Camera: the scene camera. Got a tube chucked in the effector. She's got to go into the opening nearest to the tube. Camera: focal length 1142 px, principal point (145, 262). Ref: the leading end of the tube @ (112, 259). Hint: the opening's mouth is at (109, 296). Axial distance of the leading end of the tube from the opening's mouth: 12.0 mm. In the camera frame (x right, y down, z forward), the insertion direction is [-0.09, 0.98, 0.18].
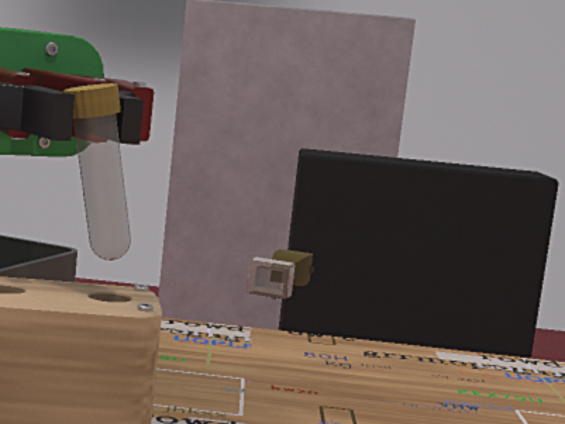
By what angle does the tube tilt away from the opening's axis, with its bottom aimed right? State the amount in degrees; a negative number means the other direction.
12

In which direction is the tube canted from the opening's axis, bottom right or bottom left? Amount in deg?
12° right

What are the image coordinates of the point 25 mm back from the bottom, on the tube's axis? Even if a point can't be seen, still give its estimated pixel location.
(102, 179)

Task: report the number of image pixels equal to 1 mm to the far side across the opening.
0.7

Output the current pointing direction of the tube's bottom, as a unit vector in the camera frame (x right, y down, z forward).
[0.12, 0.97, 0.23]

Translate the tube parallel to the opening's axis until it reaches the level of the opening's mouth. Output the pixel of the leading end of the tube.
(109, 297)

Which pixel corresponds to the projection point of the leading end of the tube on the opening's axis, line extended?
(112, 259)
